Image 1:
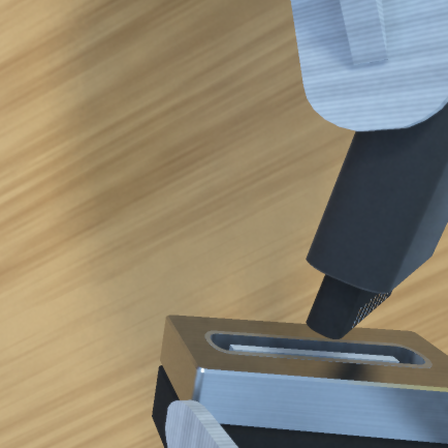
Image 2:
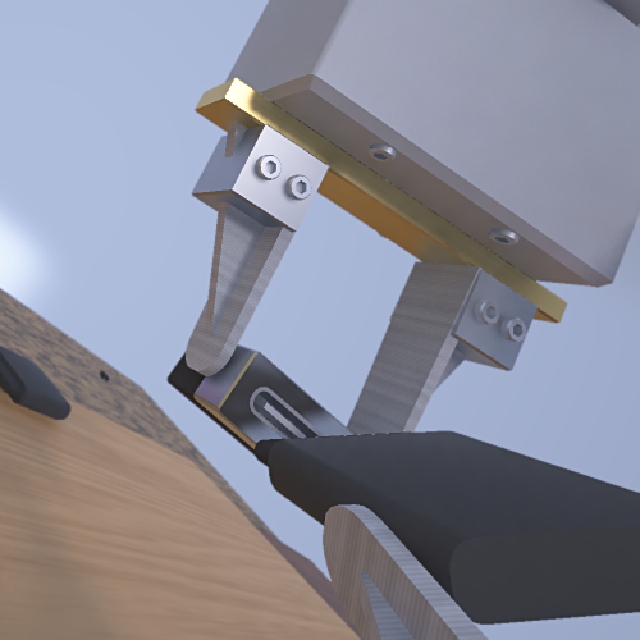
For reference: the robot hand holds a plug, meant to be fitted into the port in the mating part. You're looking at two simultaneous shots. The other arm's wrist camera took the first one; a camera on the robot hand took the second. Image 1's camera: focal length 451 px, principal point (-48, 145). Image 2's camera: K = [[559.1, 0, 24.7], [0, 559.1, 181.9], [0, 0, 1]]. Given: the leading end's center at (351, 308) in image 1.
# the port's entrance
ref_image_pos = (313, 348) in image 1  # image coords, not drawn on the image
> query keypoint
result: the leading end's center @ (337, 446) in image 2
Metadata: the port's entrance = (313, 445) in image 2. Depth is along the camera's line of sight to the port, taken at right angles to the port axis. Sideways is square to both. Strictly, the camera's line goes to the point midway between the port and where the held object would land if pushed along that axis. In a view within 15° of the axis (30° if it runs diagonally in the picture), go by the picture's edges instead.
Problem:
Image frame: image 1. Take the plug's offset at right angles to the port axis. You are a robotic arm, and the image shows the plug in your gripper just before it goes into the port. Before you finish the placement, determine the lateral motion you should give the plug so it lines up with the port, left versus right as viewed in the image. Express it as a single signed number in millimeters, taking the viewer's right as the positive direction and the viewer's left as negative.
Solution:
-3 mm

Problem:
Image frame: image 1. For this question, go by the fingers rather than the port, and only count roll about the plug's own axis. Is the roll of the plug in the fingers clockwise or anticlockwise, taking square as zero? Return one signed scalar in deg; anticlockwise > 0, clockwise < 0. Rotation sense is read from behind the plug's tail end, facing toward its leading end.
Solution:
1

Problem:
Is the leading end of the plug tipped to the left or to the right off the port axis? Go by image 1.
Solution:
Left

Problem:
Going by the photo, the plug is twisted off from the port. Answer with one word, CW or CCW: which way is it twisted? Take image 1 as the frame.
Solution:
CCW

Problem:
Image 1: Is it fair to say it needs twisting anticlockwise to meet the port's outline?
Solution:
No
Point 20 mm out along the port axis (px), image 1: (340, 236)
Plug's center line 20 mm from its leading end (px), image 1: (402, 189)
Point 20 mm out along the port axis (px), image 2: (397, 491)
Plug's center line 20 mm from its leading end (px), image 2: (420, 487)
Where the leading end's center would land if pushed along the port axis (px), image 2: (305, 430)
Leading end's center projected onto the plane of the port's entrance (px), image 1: (339, 355)
